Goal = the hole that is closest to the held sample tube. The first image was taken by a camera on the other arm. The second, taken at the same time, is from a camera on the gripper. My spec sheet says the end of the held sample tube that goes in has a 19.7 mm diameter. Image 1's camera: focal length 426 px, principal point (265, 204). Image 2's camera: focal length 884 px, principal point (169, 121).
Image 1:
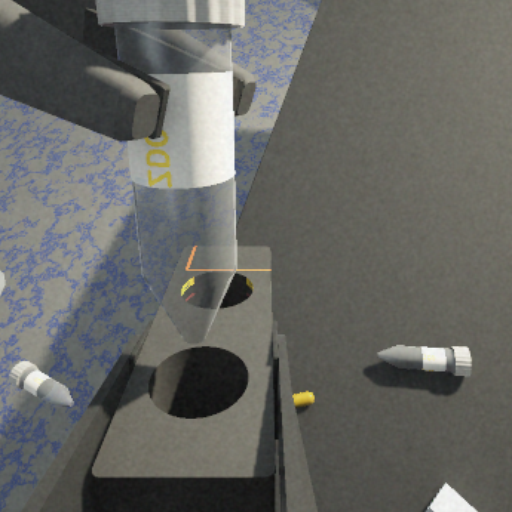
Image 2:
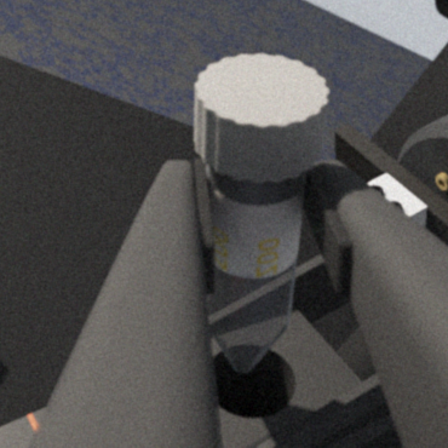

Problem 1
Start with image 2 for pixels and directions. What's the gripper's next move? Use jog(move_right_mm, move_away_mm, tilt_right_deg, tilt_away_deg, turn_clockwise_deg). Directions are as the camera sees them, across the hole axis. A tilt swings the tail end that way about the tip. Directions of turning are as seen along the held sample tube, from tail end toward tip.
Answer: jog(2.1, 2.8, 0, 0, 0)
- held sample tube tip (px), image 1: (194, 337)
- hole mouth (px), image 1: (199, 378)
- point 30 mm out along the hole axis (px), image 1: (191, 258)
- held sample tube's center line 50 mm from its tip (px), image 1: (179, 112)
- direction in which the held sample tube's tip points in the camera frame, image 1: [0.00, 0.94, 0.34]
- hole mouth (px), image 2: (250, 379)
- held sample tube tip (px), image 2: (242, 364)
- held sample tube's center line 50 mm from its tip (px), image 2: (253, 201)
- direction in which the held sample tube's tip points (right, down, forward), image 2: [0.00, 0.82, 0.57]
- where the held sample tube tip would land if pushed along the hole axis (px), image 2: (240, 388)
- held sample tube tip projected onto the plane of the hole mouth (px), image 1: (197, 368)

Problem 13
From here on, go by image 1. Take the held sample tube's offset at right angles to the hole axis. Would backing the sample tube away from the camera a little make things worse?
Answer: Yes

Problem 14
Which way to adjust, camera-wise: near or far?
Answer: Near.

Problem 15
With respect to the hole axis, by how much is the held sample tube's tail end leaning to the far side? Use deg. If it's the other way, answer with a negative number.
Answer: 0.0
